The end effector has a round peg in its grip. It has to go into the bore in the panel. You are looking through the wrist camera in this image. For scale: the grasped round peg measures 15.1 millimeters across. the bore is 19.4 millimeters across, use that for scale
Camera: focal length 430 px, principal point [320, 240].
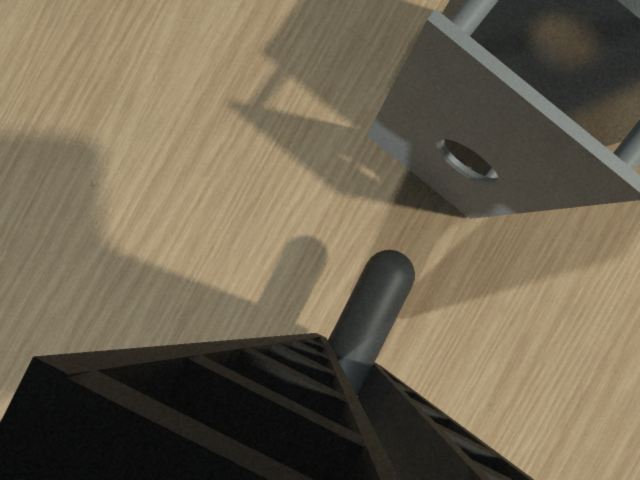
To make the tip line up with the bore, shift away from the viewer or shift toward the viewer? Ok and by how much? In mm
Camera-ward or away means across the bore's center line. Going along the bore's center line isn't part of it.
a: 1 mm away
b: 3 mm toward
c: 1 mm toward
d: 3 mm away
b
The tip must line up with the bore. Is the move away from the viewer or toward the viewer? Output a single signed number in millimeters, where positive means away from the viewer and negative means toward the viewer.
-3
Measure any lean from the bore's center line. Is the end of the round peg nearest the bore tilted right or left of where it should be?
left
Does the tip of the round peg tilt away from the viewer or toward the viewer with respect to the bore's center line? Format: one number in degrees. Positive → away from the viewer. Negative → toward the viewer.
-2
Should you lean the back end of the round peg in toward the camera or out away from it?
toward
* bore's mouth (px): [466, 163]
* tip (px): [400, 252]
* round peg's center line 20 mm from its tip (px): [370, 312]
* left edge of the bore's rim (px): [439, 143]
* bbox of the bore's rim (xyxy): [439, 141, 495, 184]
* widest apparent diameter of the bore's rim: 68 px
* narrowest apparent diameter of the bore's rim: 23 px
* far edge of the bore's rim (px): [460, 171]
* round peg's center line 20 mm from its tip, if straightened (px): [358, 305]
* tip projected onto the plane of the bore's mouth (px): [467, 168]
